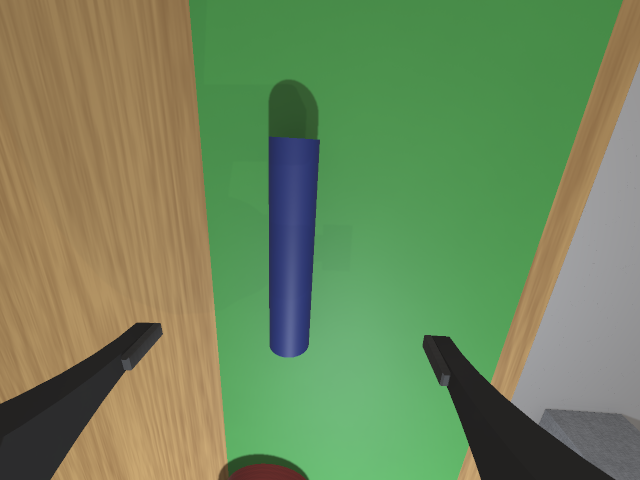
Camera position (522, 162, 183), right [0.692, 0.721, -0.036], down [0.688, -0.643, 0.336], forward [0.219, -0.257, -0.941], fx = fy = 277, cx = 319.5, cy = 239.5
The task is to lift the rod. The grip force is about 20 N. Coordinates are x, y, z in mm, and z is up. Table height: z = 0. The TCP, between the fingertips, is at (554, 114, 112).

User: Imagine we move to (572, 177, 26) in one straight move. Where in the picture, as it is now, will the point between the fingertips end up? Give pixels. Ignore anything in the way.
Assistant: (411, 189)

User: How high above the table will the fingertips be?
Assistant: 26 mm

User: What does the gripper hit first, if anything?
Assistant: Nothing

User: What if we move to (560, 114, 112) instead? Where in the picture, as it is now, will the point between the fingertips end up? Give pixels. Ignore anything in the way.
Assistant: (304, 345)

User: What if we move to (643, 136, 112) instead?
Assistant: (507, 452)

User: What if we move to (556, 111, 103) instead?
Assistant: (291, 324)

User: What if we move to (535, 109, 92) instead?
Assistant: (250, 273)
